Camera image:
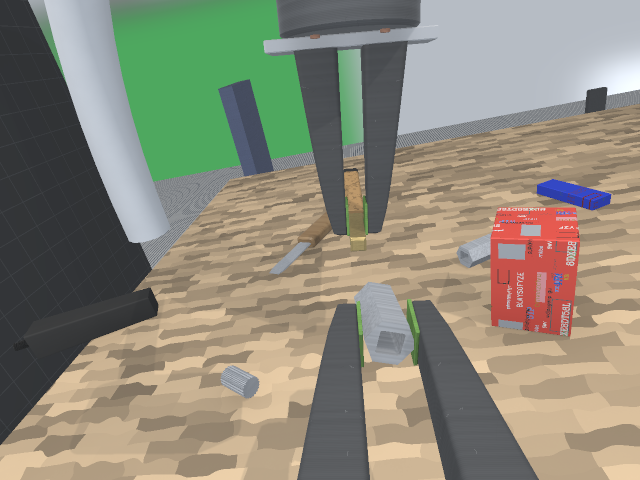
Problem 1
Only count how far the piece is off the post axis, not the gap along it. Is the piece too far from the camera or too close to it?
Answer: Too far from the camera, by 1.6 mm.
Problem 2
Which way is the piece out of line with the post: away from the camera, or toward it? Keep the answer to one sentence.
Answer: It is out of line away from the camera.
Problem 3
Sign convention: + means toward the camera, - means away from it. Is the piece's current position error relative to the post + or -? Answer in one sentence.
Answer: The error is -.
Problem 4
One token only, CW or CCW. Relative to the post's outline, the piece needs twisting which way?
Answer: CCW
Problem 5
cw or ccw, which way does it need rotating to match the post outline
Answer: ccw
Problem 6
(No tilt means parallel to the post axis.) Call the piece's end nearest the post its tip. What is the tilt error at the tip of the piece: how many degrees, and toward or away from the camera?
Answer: 10° away from the camera
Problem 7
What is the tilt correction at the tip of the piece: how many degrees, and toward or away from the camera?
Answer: 10° toward the camera
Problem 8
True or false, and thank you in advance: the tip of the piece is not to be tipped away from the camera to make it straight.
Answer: True
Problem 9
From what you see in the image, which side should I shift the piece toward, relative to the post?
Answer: The left
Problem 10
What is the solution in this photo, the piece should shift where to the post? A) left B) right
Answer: A
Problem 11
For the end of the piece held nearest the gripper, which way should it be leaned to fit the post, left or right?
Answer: left
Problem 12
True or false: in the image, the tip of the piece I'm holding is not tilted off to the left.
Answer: False
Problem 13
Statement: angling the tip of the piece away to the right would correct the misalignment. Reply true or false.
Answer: true
